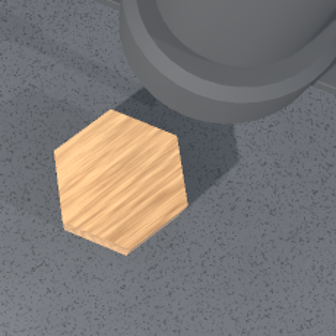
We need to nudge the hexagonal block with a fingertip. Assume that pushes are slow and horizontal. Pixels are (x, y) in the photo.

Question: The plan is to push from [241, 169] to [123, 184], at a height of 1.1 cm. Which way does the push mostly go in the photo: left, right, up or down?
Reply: left

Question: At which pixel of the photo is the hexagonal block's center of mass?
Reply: [118, 184]

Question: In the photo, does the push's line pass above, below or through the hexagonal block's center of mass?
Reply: Through it

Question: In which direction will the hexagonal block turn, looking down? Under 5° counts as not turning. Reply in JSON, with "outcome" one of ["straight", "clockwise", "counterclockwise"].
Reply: {"outcome": "straight"}
